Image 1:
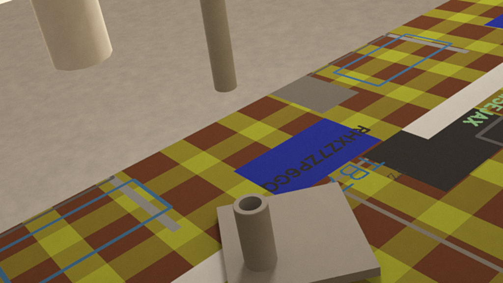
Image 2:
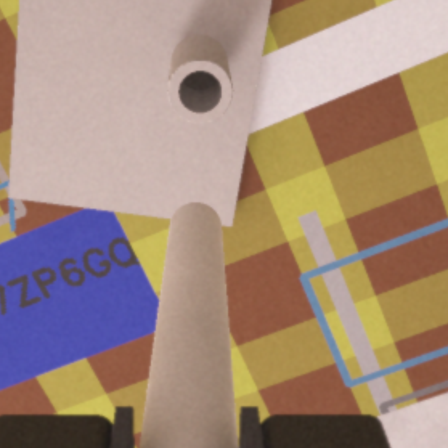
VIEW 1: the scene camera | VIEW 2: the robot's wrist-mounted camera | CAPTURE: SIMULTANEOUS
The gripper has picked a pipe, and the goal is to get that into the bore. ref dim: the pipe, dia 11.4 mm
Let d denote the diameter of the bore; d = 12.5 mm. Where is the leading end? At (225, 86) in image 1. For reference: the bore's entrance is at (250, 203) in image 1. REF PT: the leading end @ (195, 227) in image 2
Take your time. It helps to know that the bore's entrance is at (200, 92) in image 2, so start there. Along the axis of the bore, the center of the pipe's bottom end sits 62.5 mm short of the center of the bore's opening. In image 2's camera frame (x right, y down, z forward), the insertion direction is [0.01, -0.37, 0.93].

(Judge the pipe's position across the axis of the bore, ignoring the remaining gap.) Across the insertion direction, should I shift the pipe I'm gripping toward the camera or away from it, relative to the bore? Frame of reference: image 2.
I should shift it toward the camera.
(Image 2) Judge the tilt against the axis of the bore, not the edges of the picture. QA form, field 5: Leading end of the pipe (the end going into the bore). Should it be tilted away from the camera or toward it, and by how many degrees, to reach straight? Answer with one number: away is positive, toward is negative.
-6°
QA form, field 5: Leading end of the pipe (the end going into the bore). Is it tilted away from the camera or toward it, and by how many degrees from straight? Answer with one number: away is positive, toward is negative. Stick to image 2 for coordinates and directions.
6°
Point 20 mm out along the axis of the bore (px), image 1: (244, 172)
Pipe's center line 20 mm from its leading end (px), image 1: (220, 50)
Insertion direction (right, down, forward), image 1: [0.15, 0.85, 0.50]
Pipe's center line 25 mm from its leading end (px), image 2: (194, 267)
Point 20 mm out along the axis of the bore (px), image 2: (200, 110)
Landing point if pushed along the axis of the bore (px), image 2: (194, 140)
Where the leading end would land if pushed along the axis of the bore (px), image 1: (245, 188)
